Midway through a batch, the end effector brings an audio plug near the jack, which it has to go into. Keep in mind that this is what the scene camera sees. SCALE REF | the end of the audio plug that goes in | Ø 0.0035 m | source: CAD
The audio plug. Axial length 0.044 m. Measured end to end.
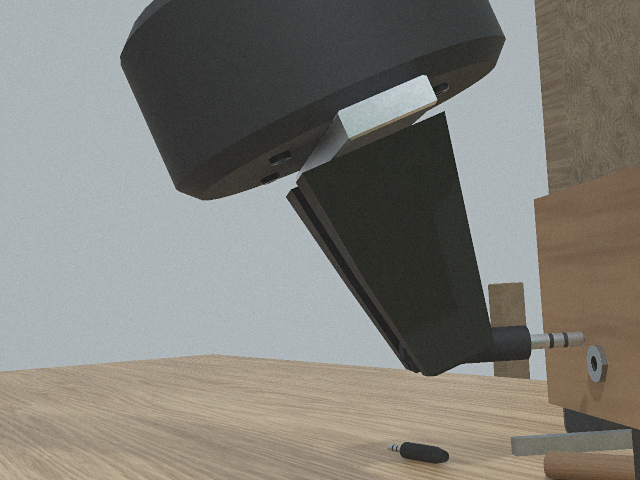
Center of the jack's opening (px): (594, 363)
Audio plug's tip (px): (582, 338)
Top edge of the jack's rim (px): (593, 355)
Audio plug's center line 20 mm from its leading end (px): (501, 343)
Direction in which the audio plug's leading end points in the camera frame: [0.99, -0.05, 0.11]
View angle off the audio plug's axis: 68 degrees
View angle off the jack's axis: 68 degrees
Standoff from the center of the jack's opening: 2.9 mm
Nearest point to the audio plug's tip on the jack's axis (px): (582, 364)
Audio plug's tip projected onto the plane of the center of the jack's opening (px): (594, 337)

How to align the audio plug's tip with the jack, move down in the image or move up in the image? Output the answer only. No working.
Down

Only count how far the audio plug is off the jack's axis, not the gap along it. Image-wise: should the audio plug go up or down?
Down

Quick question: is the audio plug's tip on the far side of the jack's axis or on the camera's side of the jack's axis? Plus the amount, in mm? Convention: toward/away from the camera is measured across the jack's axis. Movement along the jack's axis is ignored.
2.0 mm to the camera's side
